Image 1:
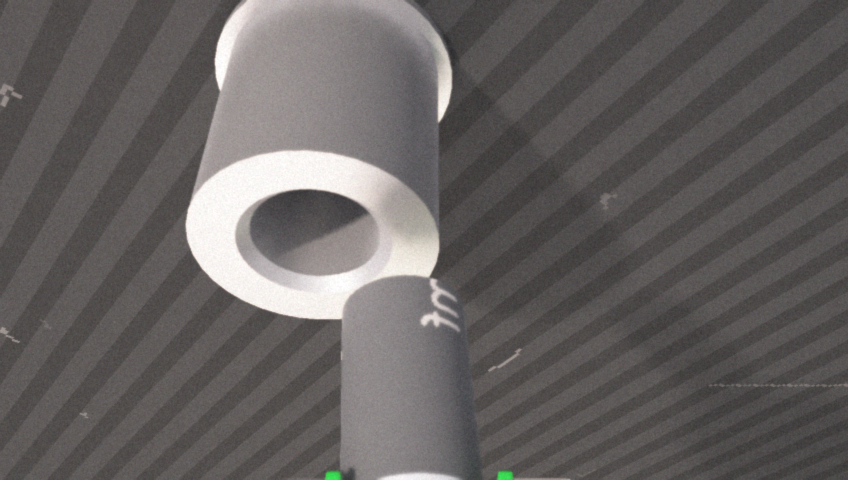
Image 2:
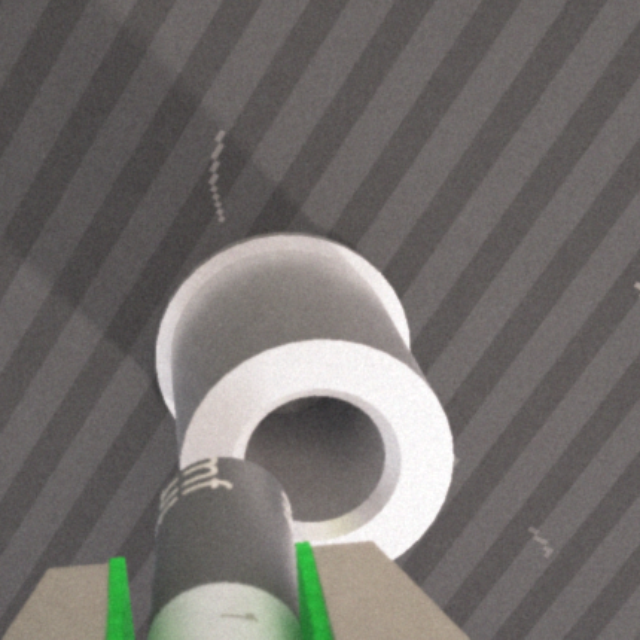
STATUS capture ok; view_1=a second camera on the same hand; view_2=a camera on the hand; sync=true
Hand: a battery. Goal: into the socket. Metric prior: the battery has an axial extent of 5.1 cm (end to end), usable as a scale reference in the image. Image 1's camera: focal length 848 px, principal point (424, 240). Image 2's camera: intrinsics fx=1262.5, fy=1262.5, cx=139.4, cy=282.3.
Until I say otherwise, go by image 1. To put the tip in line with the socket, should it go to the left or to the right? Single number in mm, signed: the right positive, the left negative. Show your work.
Tip at (403, 311), socket at (313, 244)
Gap along the axis ≈ 9.8 mm
Pushed straight in, it lands at (405, 248)
Its miss has a component of 91.2 px to the right
Scale that way ≈ 8.04 px/mm
Offset = 91.2 / 8.04 = 11.3 mm
So: -11.3
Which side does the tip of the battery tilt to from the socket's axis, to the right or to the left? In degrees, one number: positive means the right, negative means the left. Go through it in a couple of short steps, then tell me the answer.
Tip at (403, 311)
10 mm back along its center line: (406, 384)
If it were straight, that would be at (400, 384)
The difference has a component of 6.0 px to the right
At about 9.12 px/mm, that's 6.0 / 9.12 = 0.7 mm
Its tail end leans asin(0.7 / 10) = 4° that way, so its tip points to the left
So: -4
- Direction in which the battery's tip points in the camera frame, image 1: [-0.06, -0.75, 0.66]
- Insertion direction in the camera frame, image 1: [0.01, -0.75, 0.67]
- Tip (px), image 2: (223, 514)
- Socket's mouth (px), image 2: (316, 466)
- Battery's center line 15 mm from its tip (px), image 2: (225, 594)
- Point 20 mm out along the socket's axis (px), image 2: (345, 560)
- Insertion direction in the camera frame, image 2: [-0.01, -0.33, 0.94]
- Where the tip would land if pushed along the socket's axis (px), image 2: (217, 471)
